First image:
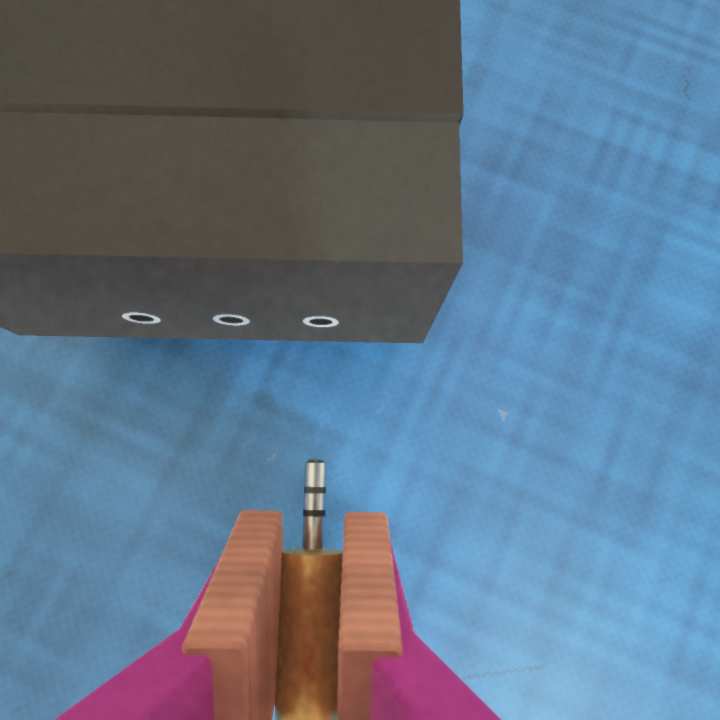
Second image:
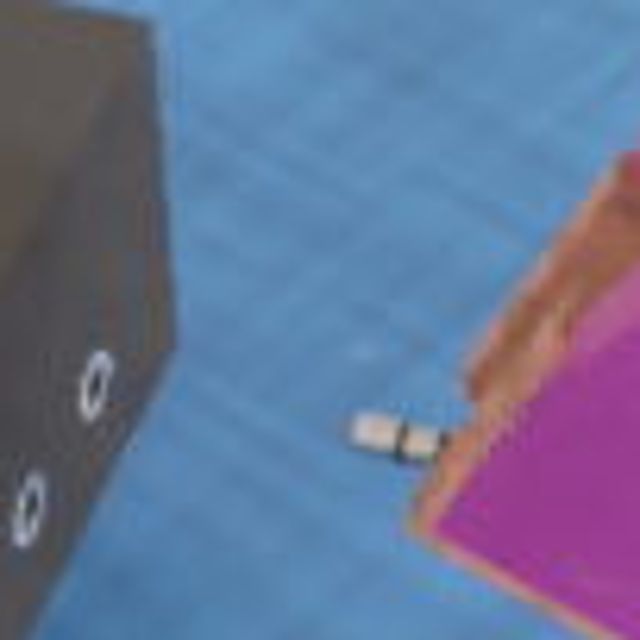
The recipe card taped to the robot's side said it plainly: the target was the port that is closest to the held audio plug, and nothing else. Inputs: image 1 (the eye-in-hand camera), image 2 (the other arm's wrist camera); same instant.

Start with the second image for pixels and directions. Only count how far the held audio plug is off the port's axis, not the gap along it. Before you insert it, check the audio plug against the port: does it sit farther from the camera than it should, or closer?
Closer
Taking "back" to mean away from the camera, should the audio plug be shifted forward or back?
back
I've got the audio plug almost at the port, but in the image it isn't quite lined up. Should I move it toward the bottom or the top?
bottom
